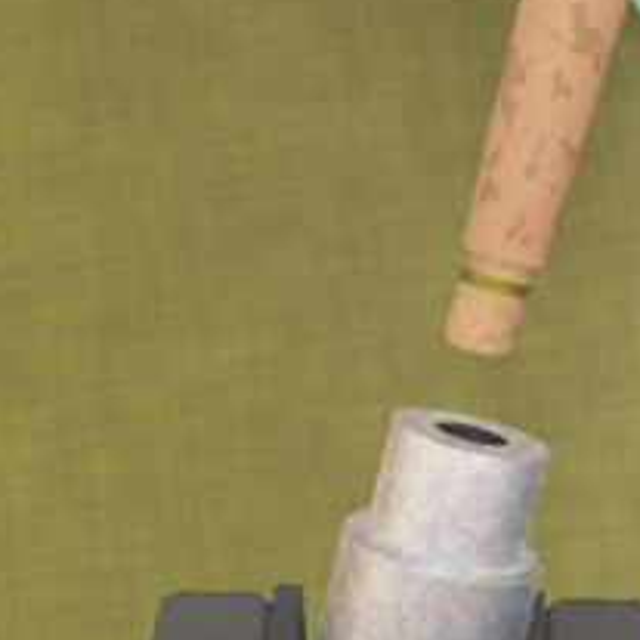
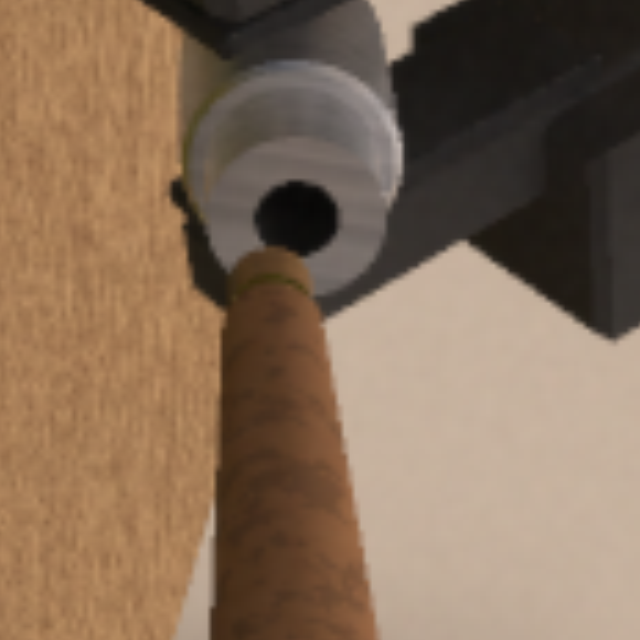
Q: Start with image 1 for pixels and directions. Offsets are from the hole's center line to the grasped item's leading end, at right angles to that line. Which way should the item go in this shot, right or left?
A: It should go right.
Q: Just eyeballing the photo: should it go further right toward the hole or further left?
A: It should go further right.
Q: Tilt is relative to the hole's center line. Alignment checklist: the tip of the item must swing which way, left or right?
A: right
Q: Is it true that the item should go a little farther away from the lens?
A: No
